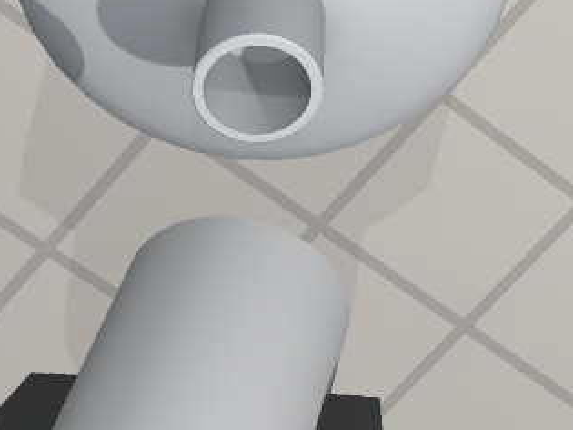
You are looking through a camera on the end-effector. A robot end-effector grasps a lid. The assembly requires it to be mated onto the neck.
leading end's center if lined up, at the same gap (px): (240, 268)
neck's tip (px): (257, 90)
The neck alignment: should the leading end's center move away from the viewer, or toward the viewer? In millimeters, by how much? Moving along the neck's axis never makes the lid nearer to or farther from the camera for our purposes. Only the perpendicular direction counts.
3.4 mm toward
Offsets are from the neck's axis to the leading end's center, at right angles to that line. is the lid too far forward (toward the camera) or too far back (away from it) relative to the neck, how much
too far back, 3.4 mm
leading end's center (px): (239, 300)
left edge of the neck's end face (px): (190, 86)
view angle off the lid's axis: 47 degrees
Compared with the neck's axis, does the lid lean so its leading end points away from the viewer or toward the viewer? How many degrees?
4 degrees toward
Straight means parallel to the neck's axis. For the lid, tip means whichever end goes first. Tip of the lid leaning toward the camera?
Yes
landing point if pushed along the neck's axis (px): (256, 119)
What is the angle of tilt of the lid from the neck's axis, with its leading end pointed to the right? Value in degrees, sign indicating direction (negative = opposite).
11
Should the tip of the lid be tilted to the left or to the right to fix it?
The tip should be tilted to the left.
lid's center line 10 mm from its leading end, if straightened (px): (230, 389)
